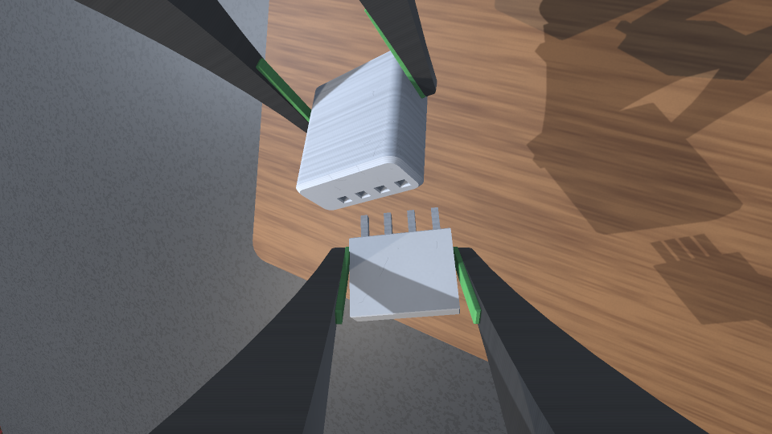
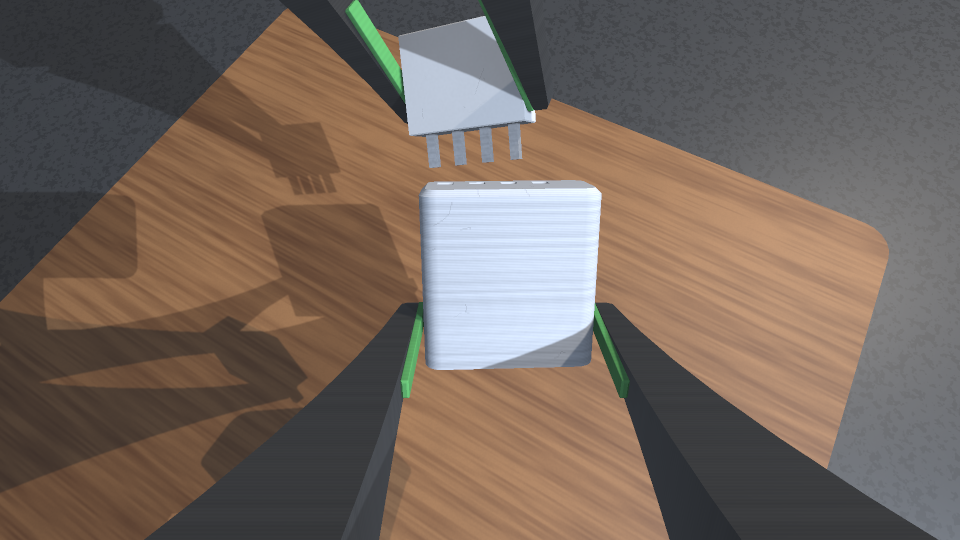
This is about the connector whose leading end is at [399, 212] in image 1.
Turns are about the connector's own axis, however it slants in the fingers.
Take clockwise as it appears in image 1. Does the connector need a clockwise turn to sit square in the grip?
Yes
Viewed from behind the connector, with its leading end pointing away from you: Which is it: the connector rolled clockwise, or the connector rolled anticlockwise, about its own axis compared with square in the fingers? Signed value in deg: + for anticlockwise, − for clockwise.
+10.3
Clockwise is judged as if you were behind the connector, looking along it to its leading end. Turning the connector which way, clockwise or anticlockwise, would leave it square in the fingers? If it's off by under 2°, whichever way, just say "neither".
Clockwise
